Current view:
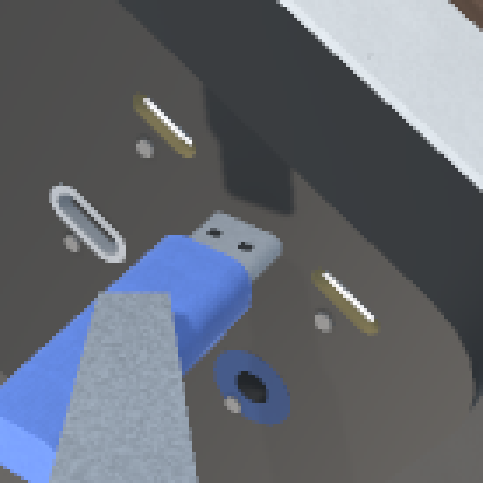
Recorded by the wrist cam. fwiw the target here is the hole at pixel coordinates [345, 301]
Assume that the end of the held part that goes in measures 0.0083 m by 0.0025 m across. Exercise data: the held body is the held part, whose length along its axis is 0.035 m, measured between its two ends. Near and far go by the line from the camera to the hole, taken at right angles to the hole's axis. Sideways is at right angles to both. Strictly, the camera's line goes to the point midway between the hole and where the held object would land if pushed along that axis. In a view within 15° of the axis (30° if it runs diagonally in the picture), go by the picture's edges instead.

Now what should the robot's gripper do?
Twist the held part 31° clockwise, as seen from its back end. Move the held part 11.7 mm right. Then guide it straight in.

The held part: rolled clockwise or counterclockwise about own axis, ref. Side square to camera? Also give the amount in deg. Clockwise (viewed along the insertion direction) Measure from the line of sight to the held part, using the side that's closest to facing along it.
33° counterclockwise

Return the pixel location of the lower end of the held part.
[248, 231]

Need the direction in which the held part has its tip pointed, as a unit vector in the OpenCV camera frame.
[0.59, -0.41, 0.70]

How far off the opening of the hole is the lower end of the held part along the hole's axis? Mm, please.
2.3 mm

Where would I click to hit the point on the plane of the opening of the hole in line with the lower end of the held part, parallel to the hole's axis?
[260, 219]
